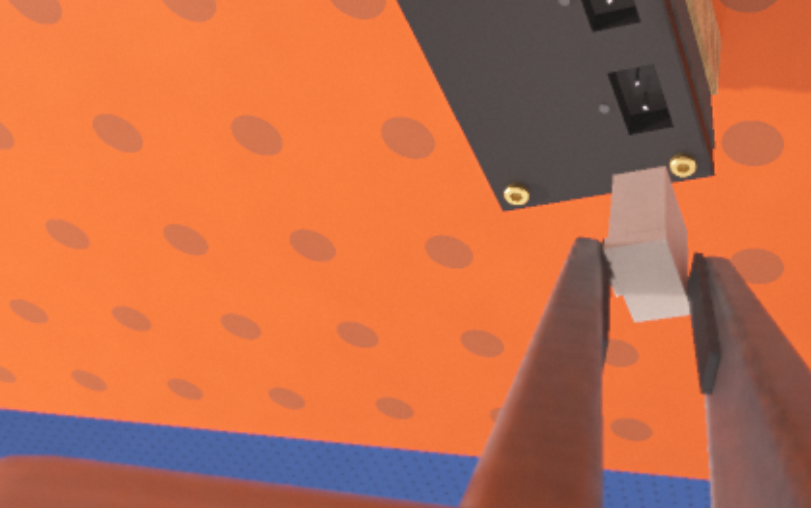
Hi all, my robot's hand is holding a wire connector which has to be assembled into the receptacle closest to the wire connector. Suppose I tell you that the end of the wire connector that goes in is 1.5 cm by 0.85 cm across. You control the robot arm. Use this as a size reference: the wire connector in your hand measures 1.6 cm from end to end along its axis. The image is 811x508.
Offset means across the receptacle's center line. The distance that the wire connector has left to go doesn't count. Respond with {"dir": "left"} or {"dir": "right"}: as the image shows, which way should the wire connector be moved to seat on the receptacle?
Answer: {"dir": "left"}
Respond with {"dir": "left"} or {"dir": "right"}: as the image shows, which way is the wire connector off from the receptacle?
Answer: {"dir": "right"}
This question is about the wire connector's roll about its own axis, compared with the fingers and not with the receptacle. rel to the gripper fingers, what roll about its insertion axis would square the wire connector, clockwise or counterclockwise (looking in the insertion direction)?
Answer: clockwise
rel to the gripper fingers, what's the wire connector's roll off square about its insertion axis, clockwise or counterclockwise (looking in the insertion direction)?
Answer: counterclockwise
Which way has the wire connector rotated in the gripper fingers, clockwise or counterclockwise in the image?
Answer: Counterclockwise
